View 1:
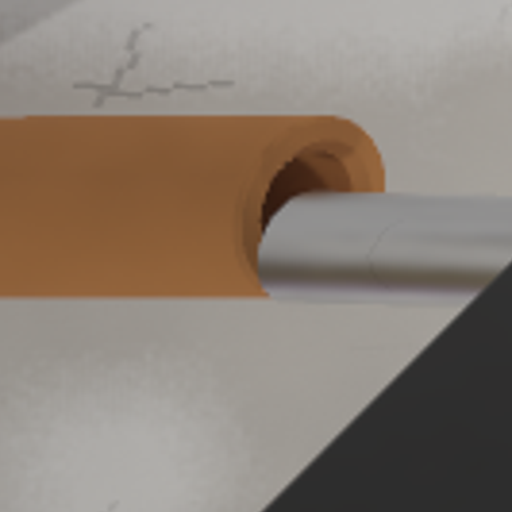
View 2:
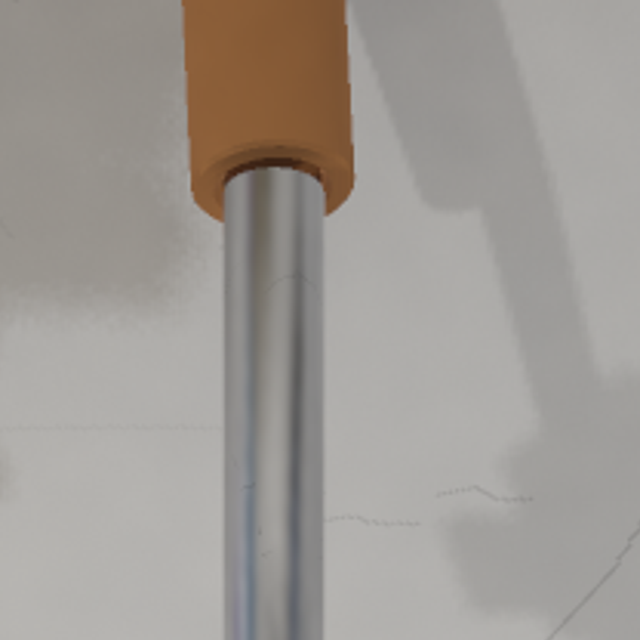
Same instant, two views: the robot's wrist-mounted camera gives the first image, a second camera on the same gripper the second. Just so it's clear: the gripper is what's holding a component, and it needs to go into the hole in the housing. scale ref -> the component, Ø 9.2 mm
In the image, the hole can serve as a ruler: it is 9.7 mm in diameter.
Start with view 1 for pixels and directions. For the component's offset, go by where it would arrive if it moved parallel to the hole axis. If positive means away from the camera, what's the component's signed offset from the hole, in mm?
-4.7 mm

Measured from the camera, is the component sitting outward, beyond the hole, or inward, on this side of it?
Inward

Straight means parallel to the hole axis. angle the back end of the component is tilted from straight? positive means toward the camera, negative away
-3°

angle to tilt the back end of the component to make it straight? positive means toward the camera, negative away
+3°

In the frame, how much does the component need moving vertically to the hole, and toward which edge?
3.5 mm, toward the top edge

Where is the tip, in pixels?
[303, 246]

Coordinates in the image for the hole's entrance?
[318, 205]

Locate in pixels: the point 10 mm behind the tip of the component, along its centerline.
[419, 249]

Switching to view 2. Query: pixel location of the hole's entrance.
[273, 191]

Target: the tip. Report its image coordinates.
[273, 194]

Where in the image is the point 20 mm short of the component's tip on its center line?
[273, 412]

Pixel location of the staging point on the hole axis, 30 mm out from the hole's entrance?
[288, 496]

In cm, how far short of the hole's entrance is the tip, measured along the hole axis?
0.34 cm

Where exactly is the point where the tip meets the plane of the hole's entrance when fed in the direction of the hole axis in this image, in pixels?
[272, 157]

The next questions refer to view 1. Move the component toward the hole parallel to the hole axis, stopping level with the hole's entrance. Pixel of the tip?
[264, 246]

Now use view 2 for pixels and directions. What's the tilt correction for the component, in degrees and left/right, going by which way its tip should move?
3° left
